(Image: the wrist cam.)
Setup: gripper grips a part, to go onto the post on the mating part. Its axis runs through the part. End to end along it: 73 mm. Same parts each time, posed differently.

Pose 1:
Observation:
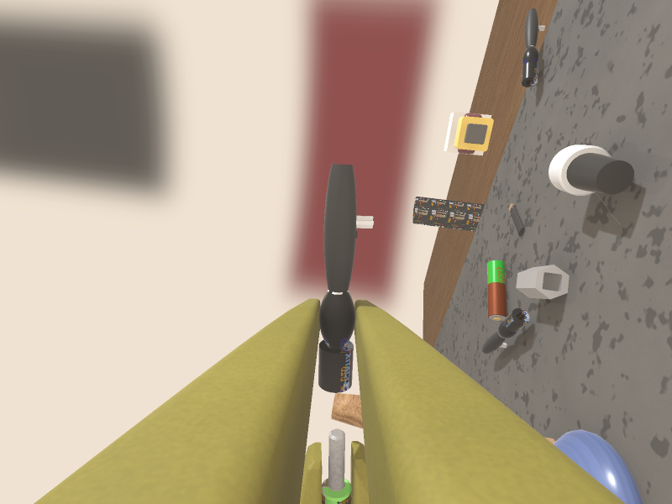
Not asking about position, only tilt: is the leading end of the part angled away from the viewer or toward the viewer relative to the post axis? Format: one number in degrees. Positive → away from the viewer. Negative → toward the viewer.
1
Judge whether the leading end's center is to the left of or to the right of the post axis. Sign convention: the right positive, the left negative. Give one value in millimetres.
-1
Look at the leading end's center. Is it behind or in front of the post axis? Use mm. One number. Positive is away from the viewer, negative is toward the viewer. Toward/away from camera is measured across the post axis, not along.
10
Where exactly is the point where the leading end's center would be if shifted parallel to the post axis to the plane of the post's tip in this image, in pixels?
(334, 413)
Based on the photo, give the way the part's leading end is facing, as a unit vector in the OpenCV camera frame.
[-0.03, 0.98, 0.19]

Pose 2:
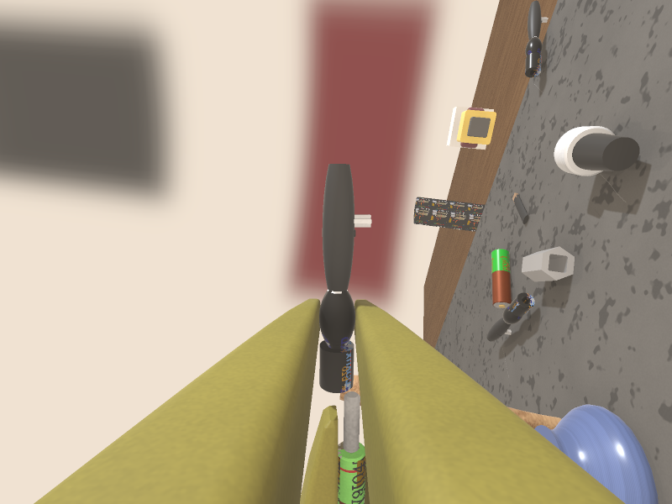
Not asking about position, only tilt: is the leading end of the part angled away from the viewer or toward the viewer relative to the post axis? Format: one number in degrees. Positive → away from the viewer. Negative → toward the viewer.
0
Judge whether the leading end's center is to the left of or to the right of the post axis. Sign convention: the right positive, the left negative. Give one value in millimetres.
-5
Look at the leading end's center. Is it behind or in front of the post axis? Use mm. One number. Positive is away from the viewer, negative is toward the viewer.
5
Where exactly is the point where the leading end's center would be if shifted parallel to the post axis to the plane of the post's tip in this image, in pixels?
(336, 385)
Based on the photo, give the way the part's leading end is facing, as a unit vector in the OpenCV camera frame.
[-0.01, 0.99, 0.17]

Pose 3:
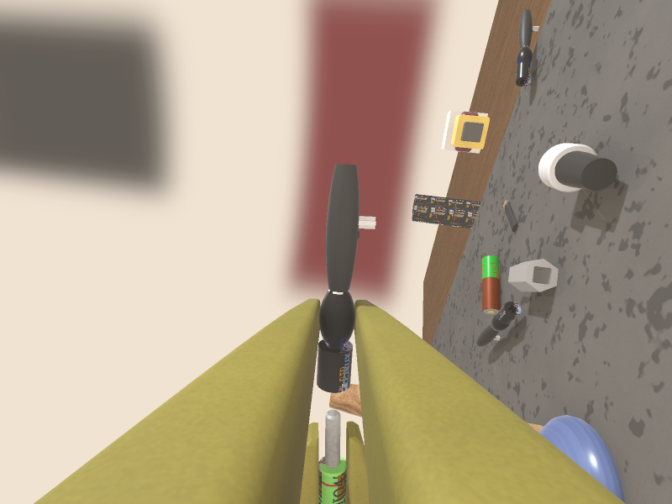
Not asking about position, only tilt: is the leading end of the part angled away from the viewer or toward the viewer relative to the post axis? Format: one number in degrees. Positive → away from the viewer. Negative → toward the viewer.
0
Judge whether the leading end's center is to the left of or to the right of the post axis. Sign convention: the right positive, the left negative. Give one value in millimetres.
0
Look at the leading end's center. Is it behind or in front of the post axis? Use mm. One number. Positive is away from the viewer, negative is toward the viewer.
2
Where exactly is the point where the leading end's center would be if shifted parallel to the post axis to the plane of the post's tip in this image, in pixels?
(333, 410)
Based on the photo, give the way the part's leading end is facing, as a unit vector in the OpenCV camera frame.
[-0.05, 0.98, 0.19]

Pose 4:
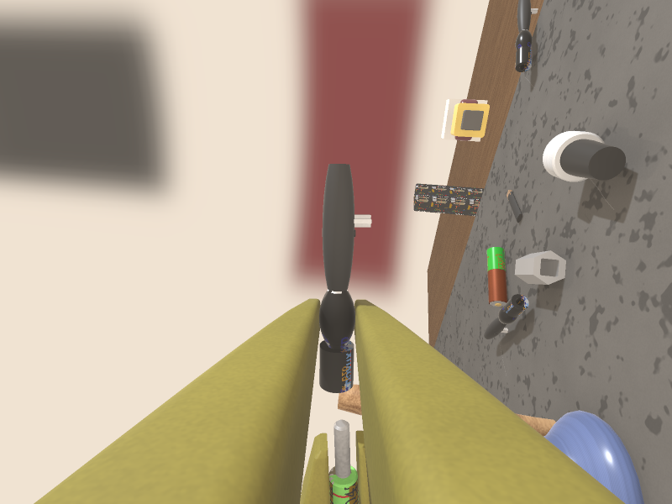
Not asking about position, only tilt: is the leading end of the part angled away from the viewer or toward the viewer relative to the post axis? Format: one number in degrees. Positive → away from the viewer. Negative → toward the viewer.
-2
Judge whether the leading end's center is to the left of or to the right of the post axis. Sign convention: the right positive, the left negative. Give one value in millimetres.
-1
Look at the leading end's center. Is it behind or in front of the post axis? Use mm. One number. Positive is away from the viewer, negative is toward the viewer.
5
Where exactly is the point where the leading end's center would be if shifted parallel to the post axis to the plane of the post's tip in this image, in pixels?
(337, 414)
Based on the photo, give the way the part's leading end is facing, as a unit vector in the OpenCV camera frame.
[-0.01, 0.99, 0.17]

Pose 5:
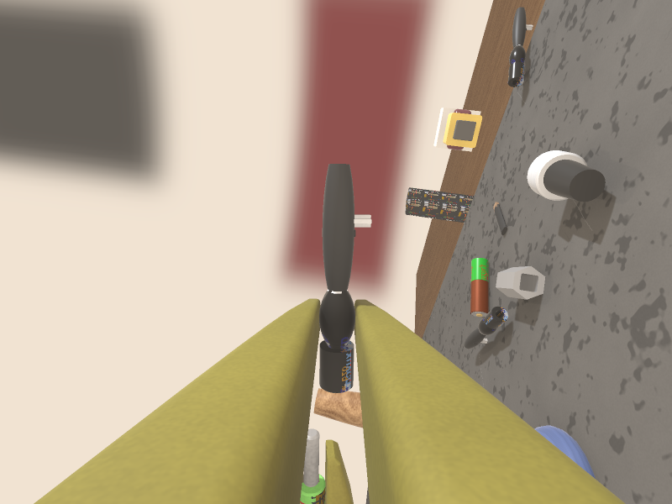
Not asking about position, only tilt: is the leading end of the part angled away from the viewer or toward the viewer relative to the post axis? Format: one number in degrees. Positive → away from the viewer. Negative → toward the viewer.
-2
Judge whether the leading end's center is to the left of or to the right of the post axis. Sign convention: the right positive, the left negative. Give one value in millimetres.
8
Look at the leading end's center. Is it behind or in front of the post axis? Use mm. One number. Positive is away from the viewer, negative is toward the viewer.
5
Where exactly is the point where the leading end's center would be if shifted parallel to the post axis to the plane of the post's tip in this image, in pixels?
(335, 423)
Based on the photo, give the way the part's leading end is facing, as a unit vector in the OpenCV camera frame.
[-0.01, 0.99, 0.17]

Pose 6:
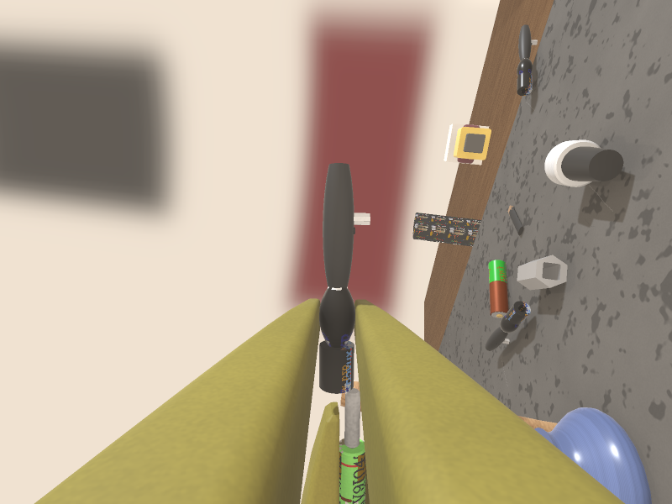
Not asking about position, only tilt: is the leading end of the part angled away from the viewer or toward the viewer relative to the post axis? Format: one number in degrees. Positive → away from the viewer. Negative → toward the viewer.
-3
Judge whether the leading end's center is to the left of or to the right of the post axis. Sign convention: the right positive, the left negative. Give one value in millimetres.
-6
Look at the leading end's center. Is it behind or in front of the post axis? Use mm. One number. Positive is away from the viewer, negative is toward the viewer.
-3
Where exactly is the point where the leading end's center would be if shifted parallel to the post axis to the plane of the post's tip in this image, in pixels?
(336, 394)
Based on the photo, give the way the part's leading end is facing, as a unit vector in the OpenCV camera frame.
[-0.01, 1.00, 0.06]

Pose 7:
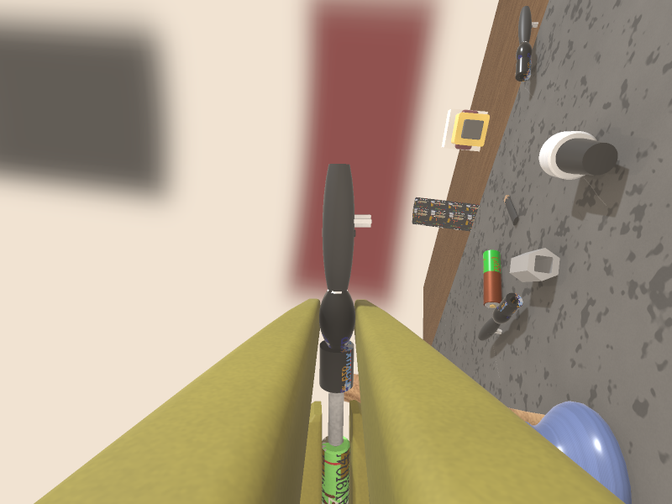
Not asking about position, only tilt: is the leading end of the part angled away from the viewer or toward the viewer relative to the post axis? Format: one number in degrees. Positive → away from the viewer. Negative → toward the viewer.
0
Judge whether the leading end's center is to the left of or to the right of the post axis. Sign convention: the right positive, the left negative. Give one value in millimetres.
0
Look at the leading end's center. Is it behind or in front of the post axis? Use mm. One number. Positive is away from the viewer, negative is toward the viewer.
0
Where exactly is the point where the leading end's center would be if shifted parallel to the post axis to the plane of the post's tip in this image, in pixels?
(336, 390)
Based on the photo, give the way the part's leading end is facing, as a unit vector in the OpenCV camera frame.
[-0.01, 0.99, 0.17]

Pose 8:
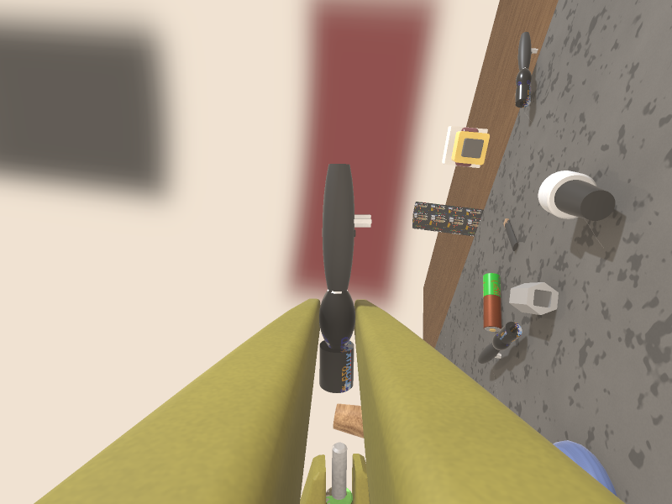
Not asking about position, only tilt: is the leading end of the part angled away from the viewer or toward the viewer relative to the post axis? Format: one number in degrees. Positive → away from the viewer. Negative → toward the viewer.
0
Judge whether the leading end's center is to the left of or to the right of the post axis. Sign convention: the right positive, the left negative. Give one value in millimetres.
-1
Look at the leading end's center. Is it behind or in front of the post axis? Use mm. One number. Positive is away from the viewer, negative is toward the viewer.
0
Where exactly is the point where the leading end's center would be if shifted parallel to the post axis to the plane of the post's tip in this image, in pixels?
(335, 445)
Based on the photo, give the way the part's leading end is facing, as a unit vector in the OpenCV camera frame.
[-0.01, 0.99, 0.17]
